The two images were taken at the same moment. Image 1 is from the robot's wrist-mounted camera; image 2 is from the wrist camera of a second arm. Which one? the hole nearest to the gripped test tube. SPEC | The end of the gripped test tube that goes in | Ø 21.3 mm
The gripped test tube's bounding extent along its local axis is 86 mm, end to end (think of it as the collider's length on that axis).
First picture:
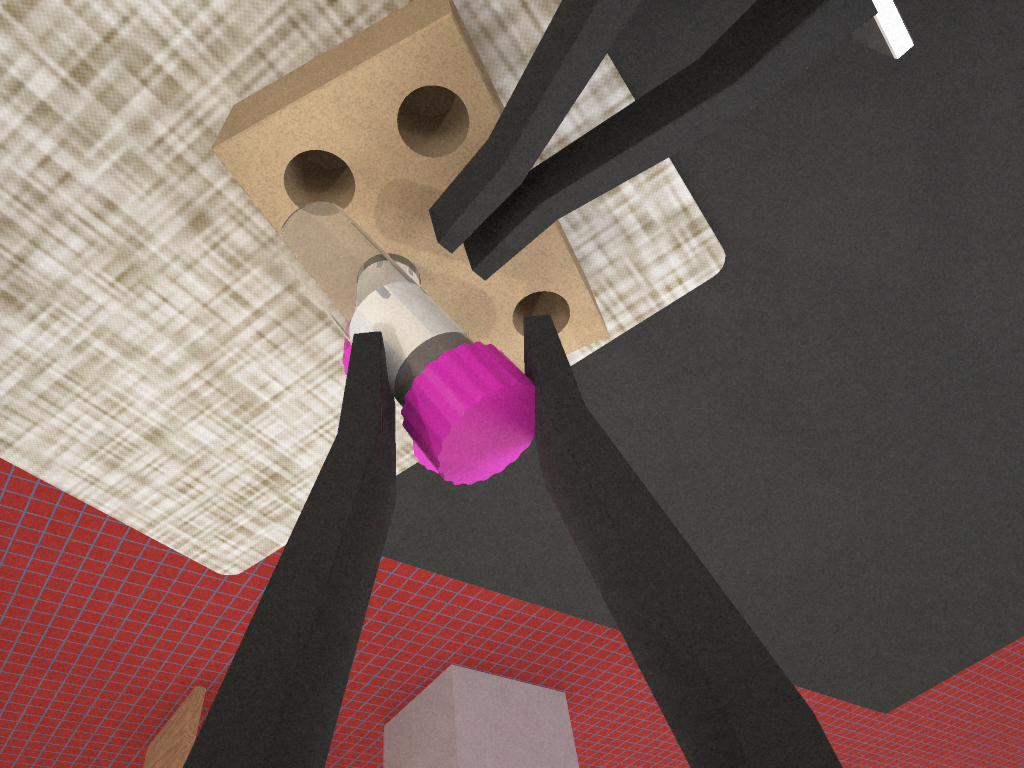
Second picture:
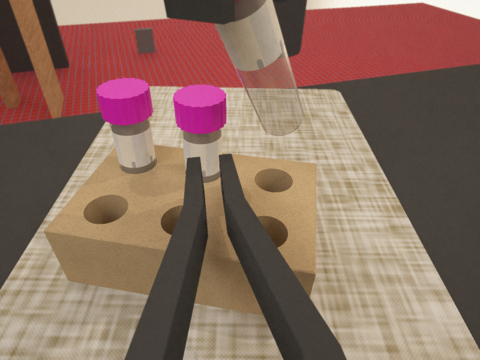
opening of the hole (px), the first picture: [319, 183]
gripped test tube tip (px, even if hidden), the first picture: [314, 236]
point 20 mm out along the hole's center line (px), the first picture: [314, 212]
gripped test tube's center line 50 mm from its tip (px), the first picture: [406, 338]
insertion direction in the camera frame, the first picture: [-0.13, -0.63, 0.77]
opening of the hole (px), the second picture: [273, 179]
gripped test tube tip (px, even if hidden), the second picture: [282, 119]
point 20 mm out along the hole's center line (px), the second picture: [276, 150]
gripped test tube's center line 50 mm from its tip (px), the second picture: [251, 34]
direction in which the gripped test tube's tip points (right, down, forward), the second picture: [0.34, 0.48, 0.81]
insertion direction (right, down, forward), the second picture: [-0.02, 0.78, 0.63]
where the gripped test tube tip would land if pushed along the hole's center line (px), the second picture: [275, 183]
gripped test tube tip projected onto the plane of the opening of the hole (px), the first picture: [325, 175]

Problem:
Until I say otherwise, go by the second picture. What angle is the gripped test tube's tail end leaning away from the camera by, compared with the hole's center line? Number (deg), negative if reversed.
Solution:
-23

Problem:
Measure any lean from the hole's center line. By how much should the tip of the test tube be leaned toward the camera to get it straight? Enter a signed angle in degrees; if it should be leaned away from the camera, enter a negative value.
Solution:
23°

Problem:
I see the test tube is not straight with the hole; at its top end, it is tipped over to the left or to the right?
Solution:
It is tipped to the left.

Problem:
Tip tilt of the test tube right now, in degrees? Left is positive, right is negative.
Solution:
-18°

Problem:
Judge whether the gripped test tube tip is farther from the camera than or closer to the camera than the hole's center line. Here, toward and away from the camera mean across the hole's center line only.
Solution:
closer
